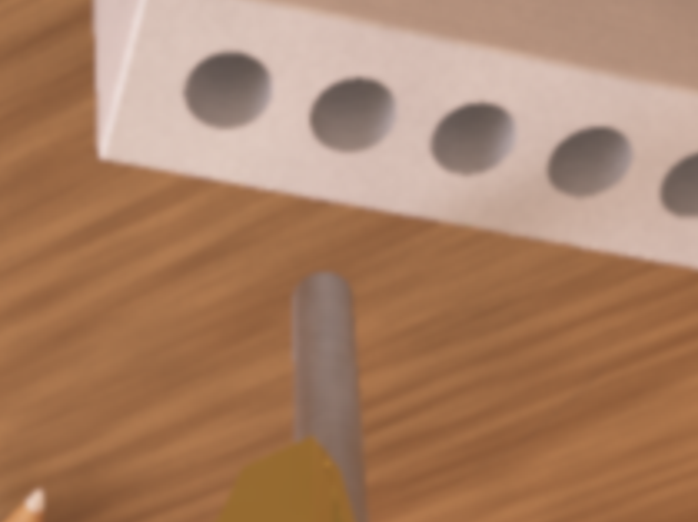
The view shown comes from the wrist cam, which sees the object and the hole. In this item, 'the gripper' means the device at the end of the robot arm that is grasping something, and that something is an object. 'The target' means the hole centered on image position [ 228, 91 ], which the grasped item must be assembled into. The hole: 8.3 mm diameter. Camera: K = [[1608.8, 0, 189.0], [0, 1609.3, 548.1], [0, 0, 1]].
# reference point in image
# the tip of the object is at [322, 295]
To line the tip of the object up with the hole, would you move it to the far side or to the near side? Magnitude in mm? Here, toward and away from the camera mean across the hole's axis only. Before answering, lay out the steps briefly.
Tip at [322, 295], hole at [228, 91]
Gap along the axis ≈ 3.8 mm
Pushed straight in, it lands at [318, 271]
Its miss has a component of 192.0 px to the far side
Scale that way ≈ 8.38 px/mm
Offset = 192.0 / 8.38 = 22.9 mm
Final answer: near side, 22.9 mm
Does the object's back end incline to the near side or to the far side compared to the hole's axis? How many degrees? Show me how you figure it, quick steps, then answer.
Tip at [322, 295]
20 mm back along its center line: [327, 407]
If it were straight, that would be at [346, 437]
The difference has a component of 29.7 px to the near side
At about 7.61 px/mm, that's 29.7 / 7.61 = 3.9 mm
Its back end leans asin(3.9 / 20) = 11° that way, so its tip points to the far side
Final answer: near side, 11°
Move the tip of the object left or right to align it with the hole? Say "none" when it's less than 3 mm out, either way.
left
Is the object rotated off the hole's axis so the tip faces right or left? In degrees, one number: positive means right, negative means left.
4
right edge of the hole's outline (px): [273, 83]
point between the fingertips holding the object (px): [330, 516]
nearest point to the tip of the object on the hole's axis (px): [231, 115]
